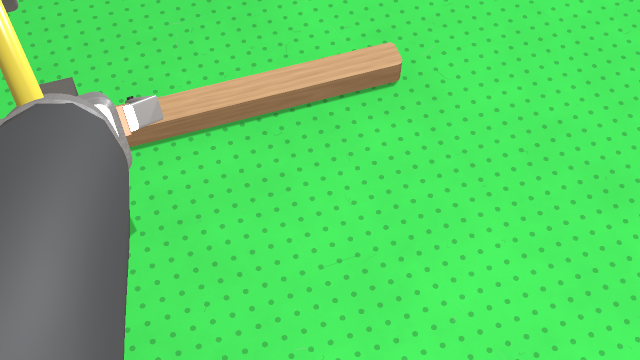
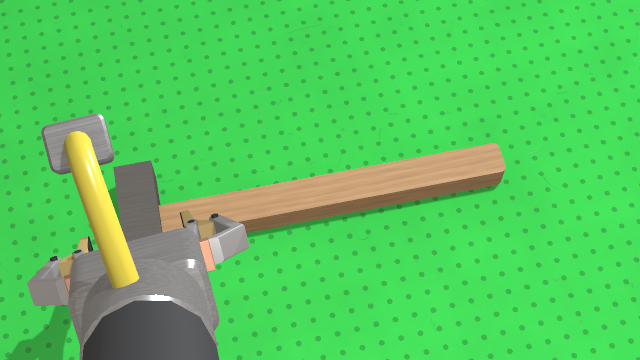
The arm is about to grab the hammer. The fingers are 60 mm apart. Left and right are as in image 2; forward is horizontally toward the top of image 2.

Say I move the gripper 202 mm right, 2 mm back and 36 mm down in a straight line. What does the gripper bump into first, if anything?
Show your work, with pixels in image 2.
Path of the gripper's tip: (137, 232) to (439, 257)
Height above the table: 50 mm to 15 mm
Nothing is in the way.
Answer: Nothing
